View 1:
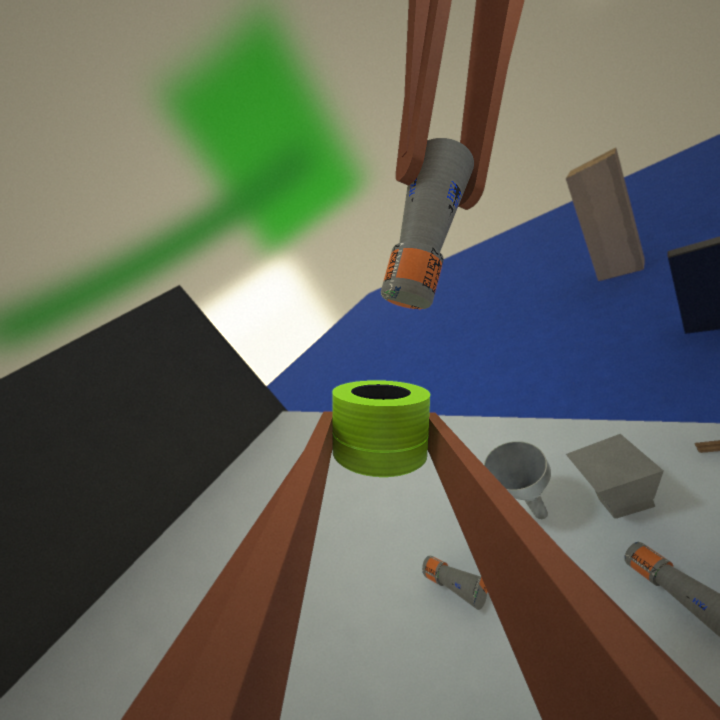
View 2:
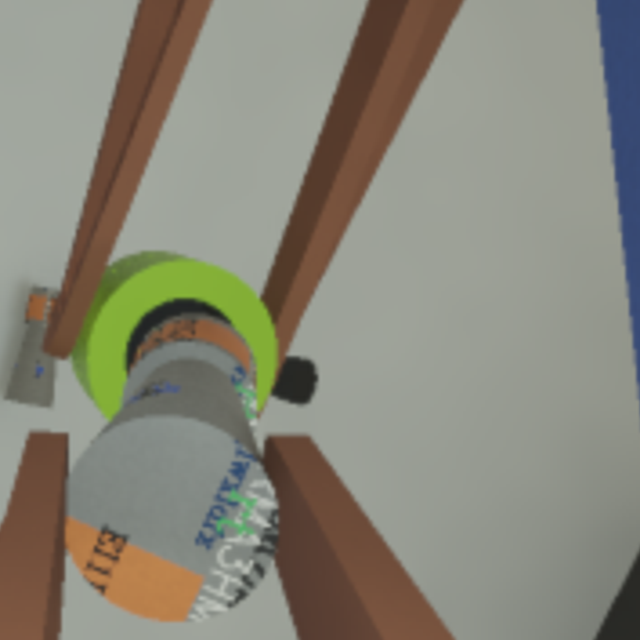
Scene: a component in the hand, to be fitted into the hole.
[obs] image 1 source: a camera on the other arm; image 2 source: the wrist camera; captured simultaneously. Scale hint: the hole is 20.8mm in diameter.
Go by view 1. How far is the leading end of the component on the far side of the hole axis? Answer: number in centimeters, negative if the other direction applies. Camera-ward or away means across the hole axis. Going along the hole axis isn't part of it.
-0.01

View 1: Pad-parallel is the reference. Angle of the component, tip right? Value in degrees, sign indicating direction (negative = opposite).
-8

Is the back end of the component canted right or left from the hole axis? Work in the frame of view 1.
right

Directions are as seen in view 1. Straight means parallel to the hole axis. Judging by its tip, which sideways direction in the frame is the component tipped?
Left

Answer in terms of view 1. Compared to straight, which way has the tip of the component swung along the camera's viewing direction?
Toward the camera

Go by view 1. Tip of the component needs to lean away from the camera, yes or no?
Yes
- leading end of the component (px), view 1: (405, 300)
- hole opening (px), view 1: (380, 391)
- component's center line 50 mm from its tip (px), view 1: (440, 167)
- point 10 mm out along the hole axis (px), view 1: (381, 364)
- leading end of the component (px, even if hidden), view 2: (195, 372)
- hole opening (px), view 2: (183, 358)
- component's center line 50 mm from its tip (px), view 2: (169, 515)
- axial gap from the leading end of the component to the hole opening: 3.26 cm
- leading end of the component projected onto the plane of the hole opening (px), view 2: (146, 338)
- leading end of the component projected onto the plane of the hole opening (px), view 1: (402, 392)

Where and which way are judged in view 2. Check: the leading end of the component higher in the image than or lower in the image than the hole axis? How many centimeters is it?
higher, 0.38 cm

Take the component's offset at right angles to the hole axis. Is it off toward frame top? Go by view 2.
Yes
